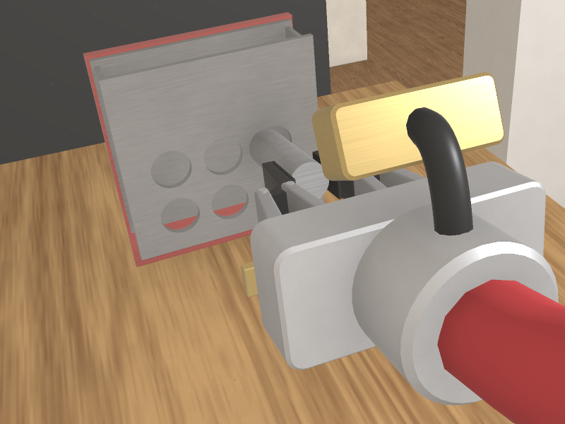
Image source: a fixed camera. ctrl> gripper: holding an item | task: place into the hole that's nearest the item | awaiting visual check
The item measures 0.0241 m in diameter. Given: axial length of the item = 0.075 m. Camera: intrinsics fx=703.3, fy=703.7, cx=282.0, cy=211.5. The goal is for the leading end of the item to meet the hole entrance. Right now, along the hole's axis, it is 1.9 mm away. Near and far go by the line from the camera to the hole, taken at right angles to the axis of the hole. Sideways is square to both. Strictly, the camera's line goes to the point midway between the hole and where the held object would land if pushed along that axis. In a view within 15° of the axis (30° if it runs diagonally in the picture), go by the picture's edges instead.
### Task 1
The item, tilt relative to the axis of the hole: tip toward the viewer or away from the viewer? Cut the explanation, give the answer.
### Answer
away

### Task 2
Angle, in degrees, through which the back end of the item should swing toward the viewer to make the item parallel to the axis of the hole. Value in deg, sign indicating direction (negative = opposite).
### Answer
-7
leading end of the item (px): (266, 147)
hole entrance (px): (273, 144)
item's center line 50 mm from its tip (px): (293, 169)
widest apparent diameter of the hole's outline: 40 px
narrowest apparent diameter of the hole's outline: 34 px
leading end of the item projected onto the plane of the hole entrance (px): (265, 145)
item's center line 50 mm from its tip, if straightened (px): (294, 180)
